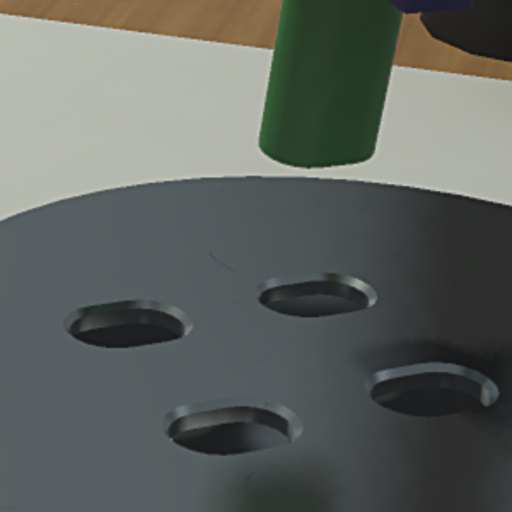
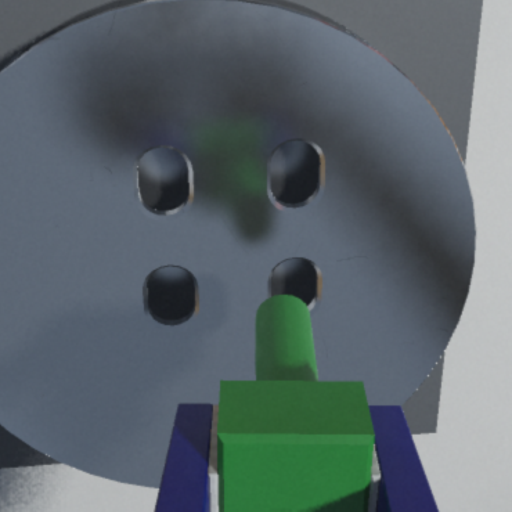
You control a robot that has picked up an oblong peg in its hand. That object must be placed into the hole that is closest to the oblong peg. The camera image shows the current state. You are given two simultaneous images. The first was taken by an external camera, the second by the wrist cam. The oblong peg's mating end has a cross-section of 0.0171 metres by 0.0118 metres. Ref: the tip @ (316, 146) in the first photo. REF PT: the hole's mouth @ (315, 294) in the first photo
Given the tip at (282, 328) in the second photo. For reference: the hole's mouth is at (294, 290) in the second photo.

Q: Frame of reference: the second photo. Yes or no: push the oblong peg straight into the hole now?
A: No. Tilt the oblong peg's rear end 6 degrees right, pivoting on its tip. Move the oblong peg 5.2 mm right and 9.3 mm farther from the camera. Then push it straight in.

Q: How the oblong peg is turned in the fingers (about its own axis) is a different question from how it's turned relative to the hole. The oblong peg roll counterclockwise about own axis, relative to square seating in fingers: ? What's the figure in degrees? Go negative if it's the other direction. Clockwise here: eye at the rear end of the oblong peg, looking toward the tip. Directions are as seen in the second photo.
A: 0
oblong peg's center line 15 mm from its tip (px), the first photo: (334, 48)
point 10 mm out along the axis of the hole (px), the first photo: (323, 234)
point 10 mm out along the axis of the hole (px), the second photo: (301, 312)
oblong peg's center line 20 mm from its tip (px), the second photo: (286, 388)
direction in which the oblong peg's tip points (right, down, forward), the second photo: [0.02, -0.39, 0.92]
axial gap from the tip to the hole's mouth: 27.6 mm
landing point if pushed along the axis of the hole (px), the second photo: (266, 265)
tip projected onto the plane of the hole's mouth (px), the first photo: (294, 321)

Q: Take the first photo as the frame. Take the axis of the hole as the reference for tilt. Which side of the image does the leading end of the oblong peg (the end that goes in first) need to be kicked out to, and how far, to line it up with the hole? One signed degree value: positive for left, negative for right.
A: -3°

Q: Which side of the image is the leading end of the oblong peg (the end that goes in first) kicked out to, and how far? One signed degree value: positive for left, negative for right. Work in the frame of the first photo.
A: 3°

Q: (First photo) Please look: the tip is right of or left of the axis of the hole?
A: left
